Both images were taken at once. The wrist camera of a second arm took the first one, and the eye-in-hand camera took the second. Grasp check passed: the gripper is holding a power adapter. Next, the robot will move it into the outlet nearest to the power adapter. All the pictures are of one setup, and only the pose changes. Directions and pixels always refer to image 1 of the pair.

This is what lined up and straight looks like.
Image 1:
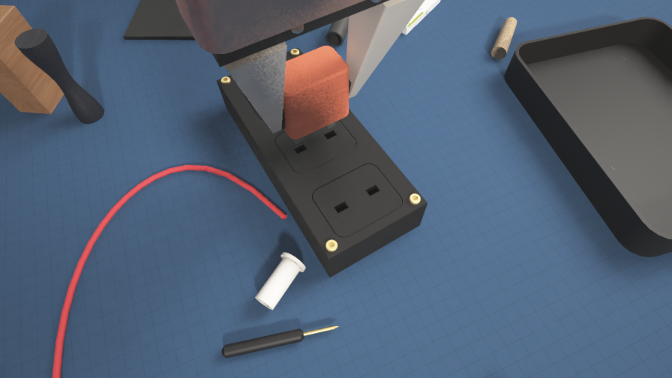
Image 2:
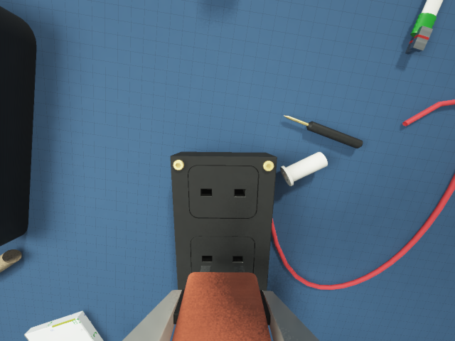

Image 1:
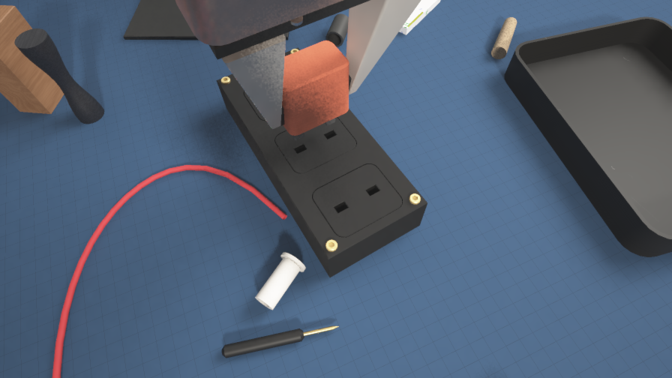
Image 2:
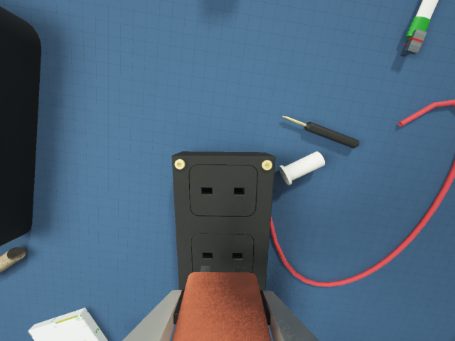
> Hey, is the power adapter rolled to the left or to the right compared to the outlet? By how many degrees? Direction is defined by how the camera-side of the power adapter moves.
0°
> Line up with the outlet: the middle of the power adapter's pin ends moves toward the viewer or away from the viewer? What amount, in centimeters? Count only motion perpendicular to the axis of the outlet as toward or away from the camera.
0.01 cm away
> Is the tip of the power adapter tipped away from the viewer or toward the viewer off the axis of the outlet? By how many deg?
0°

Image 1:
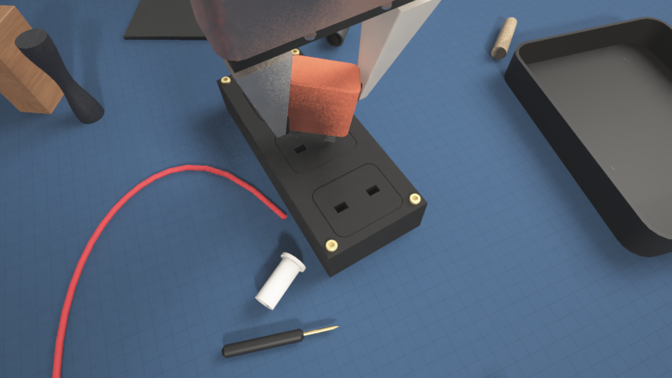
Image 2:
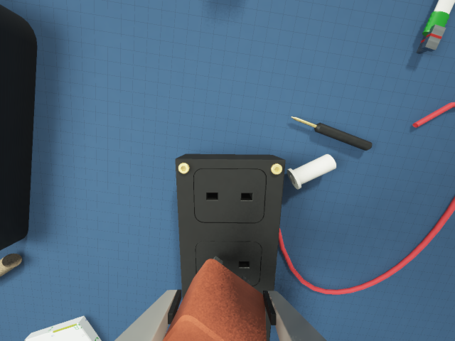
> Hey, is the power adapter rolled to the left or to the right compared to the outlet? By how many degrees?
32° left
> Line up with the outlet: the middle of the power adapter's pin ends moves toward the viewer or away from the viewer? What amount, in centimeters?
0.09 cm away
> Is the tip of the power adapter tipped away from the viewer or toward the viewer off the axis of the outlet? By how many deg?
2° toward

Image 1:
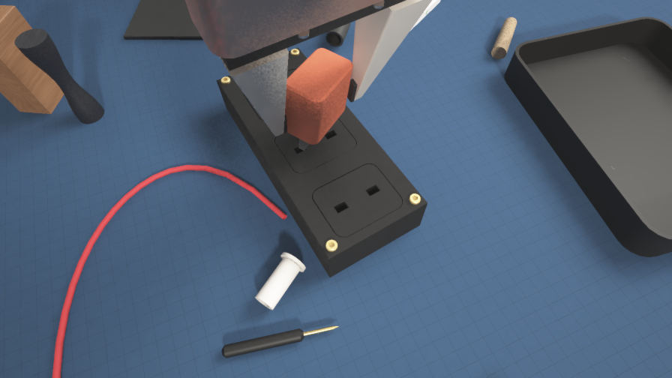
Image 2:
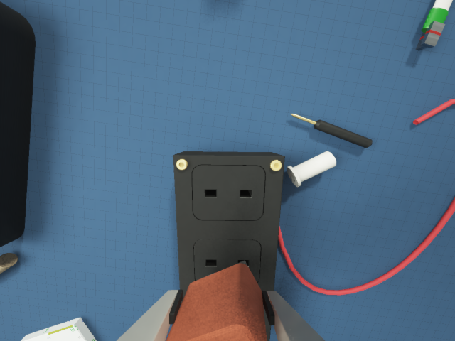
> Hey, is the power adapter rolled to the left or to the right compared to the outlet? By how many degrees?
30° right
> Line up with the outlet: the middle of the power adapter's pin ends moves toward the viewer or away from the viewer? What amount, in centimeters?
0.23 cm toward
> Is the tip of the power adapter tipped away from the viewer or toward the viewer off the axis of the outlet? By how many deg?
0°

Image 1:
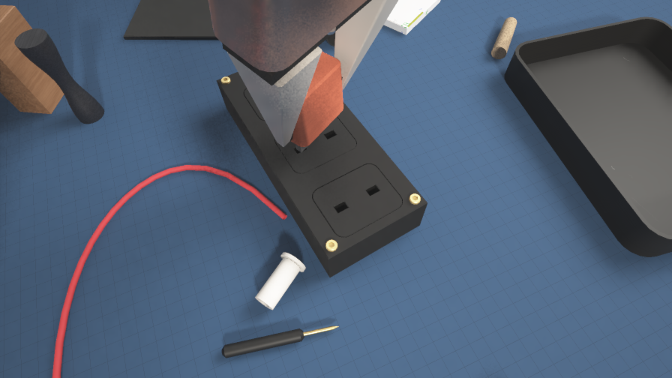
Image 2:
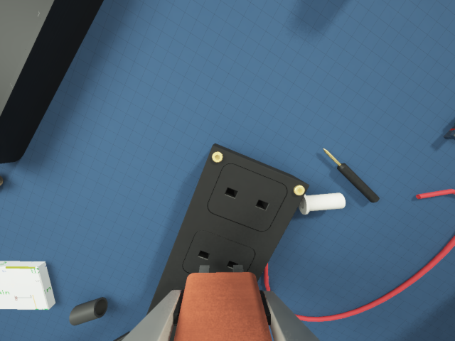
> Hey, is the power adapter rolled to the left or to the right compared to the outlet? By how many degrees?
22° right
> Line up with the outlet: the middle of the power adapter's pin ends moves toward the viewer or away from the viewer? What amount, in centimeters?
0.20 cm away
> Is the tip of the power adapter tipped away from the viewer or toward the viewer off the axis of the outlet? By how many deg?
0°

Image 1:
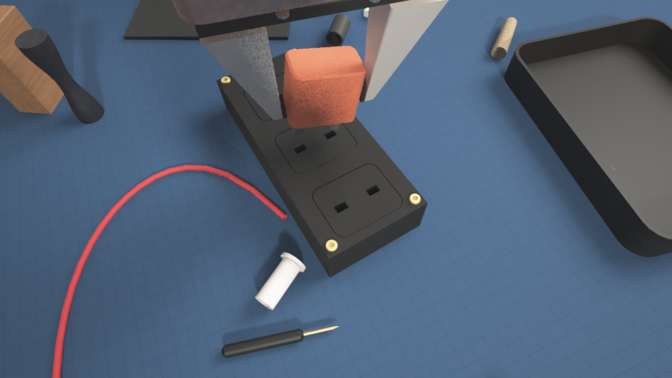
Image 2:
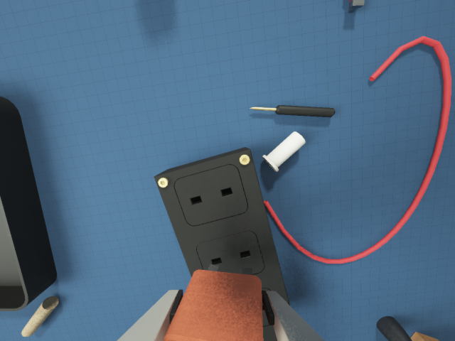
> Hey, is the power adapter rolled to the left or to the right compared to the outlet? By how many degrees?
13° left
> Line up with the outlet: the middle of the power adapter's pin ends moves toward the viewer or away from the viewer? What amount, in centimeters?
0.19 cm away
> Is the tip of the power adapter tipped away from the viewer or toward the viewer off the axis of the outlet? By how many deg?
3° toward
